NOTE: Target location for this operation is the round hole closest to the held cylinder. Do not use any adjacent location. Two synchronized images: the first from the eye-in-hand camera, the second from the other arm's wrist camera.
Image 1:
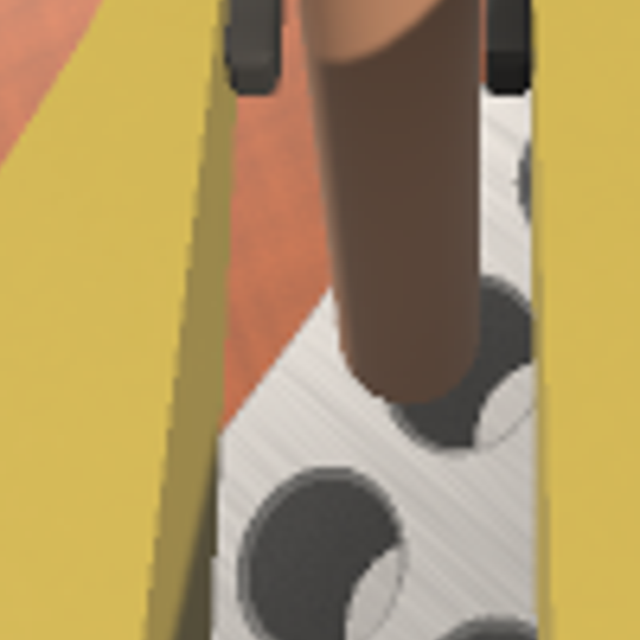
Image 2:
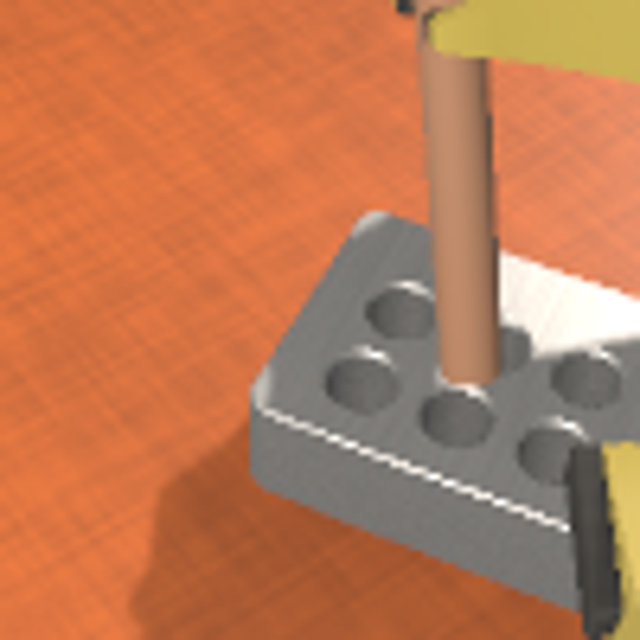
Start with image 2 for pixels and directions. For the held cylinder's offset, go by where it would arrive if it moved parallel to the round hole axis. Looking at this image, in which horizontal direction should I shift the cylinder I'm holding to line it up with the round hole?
To the left.
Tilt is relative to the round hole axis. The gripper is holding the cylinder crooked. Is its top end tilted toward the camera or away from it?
away
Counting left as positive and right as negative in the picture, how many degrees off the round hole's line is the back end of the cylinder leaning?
10°
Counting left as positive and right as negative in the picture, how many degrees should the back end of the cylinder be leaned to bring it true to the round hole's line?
-10°
